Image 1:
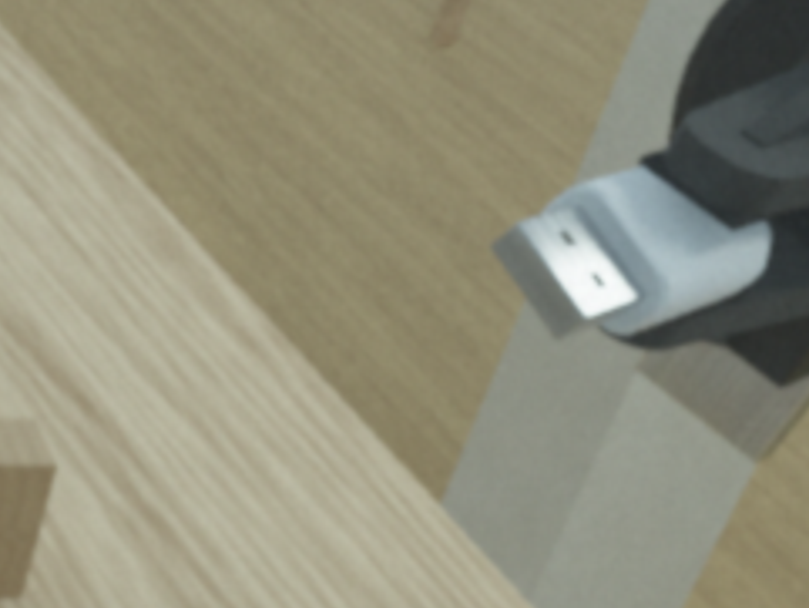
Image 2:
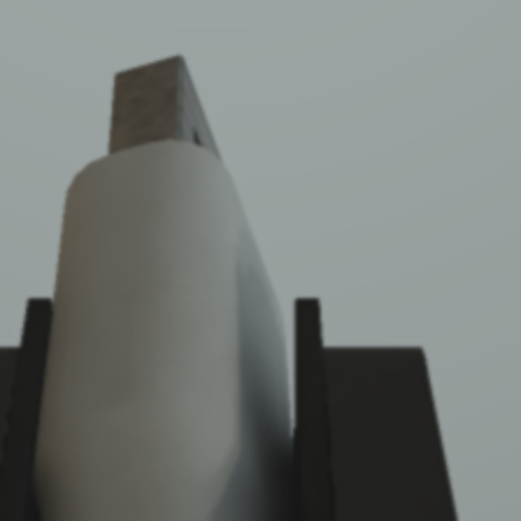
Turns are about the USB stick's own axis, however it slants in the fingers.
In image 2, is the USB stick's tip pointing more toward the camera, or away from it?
Away

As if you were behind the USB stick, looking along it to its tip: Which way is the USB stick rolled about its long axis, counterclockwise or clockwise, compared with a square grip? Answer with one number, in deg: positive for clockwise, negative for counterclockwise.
-18

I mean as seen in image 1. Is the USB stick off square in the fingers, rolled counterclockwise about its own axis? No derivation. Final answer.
No

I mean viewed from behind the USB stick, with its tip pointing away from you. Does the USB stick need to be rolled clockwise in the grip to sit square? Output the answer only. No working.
Yes

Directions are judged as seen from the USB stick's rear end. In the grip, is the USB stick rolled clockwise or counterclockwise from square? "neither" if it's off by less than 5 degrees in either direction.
Counterclockwise
